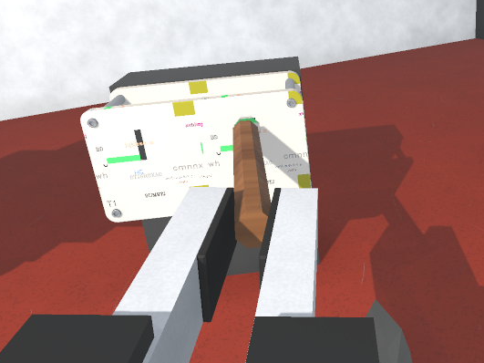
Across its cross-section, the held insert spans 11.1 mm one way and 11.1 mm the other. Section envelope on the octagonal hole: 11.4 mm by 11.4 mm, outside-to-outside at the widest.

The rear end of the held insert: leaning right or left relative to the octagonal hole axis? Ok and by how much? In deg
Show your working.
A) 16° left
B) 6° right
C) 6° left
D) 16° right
Tip at (245, 132)
50 mm back along its center line: (249, 178)
If it were straight, that would be at (234, 179)
The difference has a component of 14.3 px right
At about 2.88 px/mm, that's 14.3 / 2.88 = 5.0 mm
Its rear end leans asin(5.0 / 50) = 6° that way, so its tip points left
Answer: B

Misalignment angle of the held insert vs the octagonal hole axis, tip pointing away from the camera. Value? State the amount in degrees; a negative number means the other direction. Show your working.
Tip at (245, 132)
50 mm back along its center line: (249, 178)
If it were straight, that would be at (234, 179)
The difference has a component of 3.9 px towards the camera
At about 2.6 px/mm, that's 3.9 / 2.6 = 1.5 mm
Its rear end leans asin(1.5 / 50) = 2° that way, so its tip points away from the camera
Answer: 2

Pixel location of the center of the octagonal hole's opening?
(247, 129)

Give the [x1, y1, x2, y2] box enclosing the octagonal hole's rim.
[234, 117, 260, 140]

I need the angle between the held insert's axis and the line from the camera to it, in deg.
19°

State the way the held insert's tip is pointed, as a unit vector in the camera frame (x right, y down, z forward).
[-0.19, -0.33, 0.92]

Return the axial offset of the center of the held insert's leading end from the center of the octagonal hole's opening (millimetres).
10.0 mm

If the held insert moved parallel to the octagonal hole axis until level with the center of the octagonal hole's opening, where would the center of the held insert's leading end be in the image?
(247, 125)
